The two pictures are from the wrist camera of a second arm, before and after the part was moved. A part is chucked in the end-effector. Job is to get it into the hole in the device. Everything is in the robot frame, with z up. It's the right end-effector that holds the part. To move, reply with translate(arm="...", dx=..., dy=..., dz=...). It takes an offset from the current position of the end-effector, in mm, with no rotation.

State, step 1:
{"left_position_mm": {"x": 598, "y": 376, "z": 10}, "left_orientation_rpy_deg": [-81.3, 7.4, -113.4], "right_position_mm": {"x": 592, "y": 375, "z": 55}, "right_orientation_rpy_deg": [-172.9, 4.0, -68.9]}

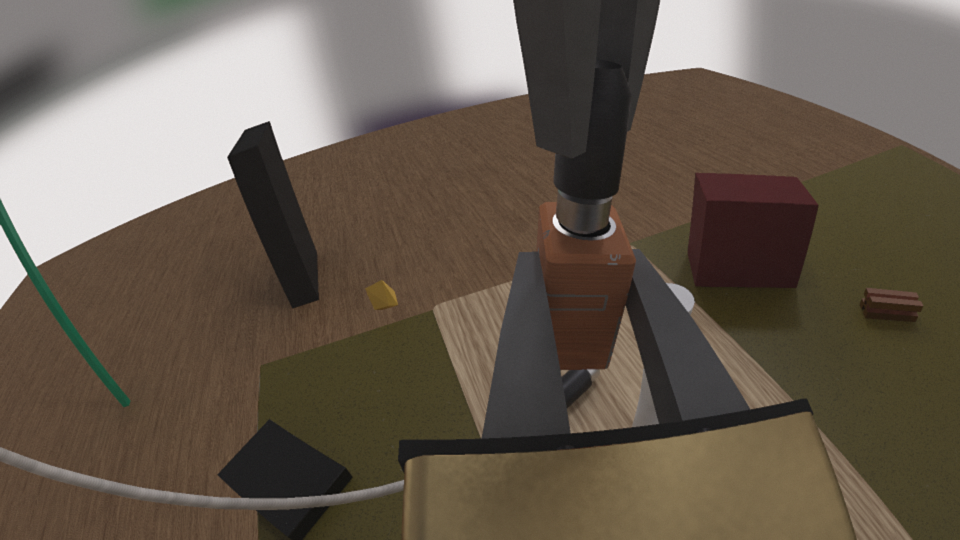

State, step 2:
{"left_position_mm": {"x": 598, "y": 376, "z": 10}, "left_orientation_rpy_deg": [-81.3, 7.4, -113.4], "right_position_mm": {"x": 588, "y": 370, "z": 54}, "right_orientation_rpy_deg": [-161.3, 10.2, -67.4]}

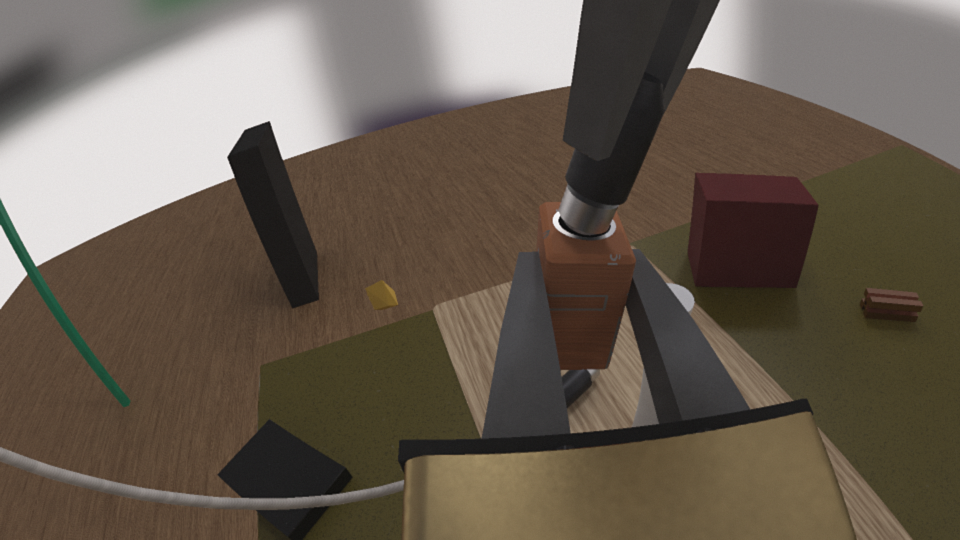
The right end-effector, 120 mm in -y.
translate(arm="right", dx=0, dy=-120, dz=0)
